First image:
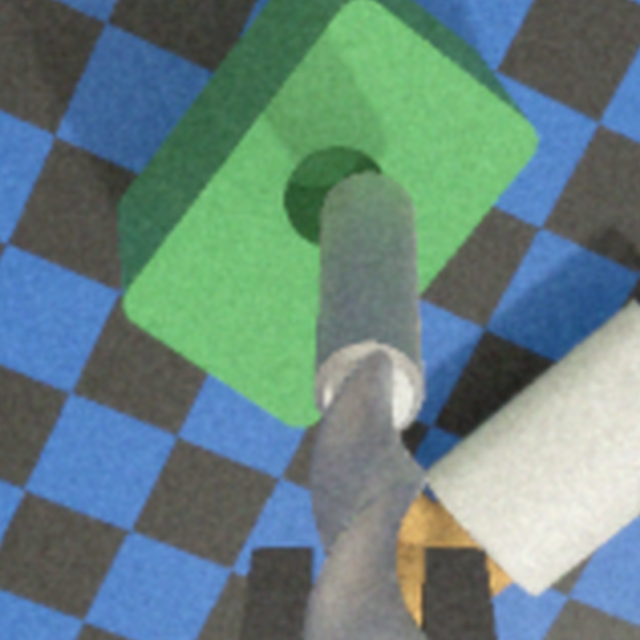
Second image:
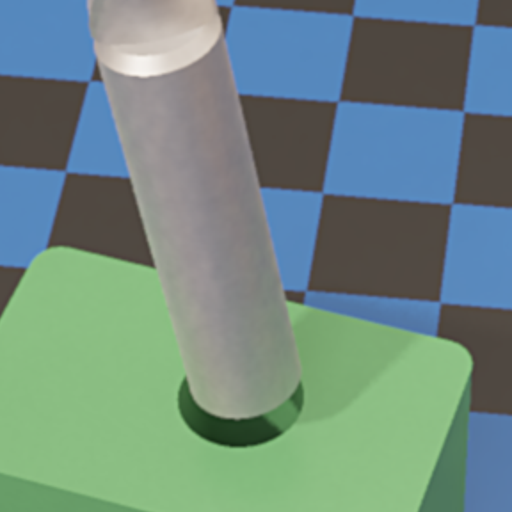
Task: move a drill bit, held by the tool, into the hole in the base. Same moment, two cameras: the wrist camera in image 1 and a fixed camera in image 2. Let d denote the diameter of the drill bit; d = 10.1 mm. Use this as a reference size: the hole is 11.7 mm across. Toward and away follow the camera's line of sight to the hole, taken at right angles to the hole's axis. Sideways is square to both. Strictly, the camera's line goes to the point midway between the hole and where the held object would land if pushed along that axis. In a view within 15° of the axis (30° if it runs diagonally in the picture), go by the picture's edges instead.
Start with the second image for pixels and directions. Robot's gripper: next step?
Tilt the drill bit's rear end 8° to the right and 6° toward the viewer, pivoting on its leading end. Shift the drill bit 0.7 mm to the left and 2.8 mm away from the viewer. Then slide it straight in.
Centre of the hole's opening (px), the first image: (336, 198)
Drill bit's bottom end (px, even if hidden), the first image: (368, 212)
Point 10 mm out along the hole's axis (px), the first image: (347, 226)
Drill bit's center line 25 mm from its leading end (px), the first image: (368, 316)
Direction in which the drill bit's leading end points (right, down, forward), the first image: [0.00, -0.55, 0.84]
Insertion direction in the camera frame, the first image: [-0.13, -0.46, 0.88]
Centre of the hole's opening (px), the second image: (240, 397)
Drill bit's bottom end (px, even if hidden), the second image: (247, 384)
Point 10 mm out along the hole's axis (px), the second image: (236, 327)
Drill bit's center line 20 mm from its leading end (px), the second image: (206, 222)
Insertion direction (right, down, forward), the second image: [-0.01, 0.64, 0.77]
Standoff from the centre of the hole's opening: 5.3 mm
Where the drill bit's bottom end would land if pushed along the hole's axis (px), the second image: (250, 420)
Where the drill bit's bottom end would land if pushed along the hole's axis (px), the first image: (362, 197)
